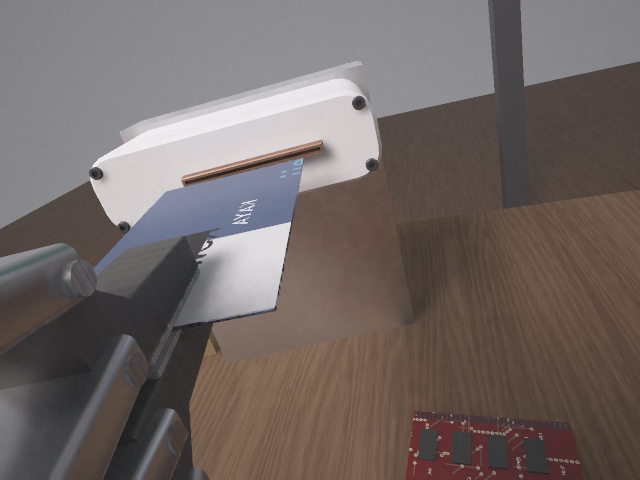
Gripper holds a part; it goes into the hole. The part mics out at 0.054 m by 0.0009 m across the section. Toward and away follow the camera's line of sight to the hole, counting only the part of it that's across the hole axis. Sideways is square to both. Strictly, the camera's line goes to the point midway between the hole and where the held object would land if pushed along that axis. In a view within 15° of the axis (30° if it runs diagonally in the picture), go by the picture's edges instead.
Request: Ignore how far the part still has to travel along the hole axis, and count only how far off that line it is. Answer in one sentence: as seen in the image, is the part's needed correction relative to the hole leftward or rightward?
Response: Its needed correction is rightward.
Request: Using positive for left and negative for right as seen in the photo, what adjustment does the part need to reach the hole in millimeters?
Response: -4 mm
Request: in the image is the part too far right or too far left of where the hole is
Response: too far left
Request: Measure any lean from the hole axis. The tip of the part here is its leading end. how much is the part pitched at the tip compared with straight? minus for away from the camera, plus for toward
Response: +3°
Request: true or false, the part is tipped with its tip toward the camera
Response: true
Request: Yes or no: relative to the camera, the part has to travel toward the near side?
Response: Yes
